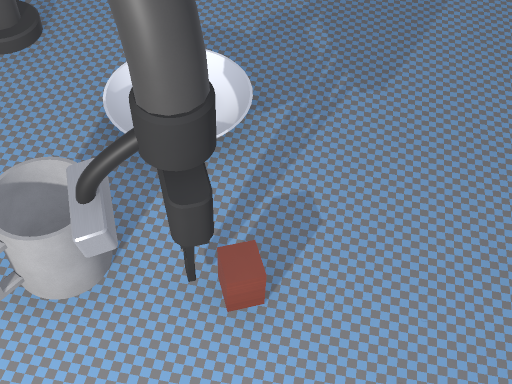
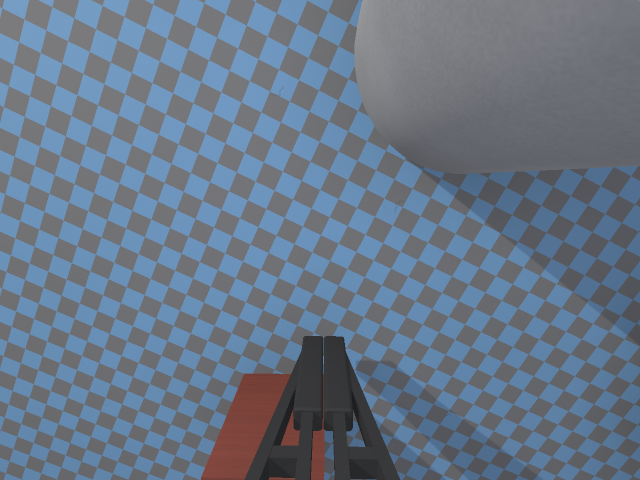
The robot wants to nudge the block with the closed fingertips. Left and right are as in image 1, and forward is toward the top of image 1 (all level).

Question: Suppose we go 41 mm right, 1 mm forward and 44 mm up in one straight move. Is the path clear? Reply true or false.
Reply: false
